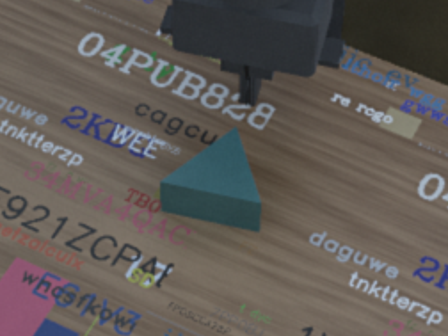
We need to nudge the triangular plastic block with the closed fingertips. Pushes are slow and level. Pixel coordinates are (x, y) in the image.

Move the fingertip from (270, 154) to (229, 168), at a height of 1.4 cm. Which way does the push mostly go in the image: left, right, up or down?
left

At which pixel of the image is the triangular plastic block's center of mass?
(219, 184)

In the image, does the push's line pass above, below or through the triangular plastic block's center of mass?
Above it

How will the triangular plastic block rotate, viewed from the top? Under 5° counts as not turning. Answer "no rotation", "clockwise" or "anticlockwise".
anticlockwise
